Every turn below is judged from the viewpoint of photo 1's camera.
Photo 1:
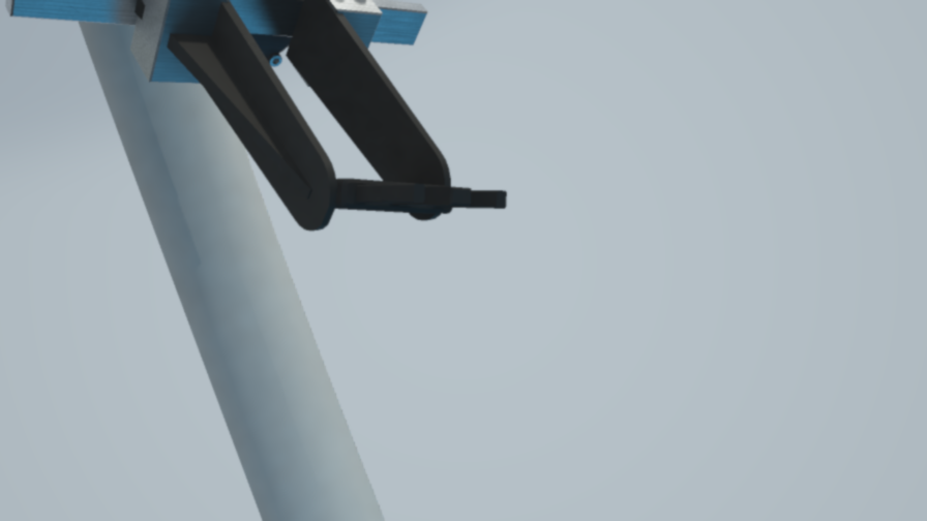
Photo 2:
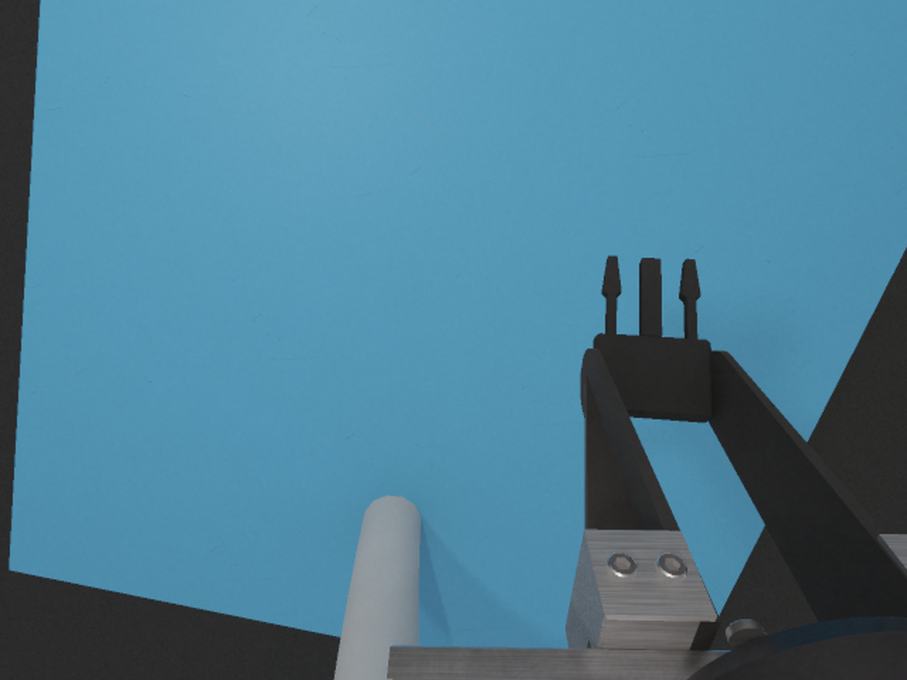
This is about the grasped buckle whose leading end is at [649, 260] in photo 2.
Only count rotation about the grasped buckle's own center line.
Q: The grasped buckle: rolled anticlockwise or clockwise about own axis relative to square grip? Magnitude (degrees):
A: 6° clockwise
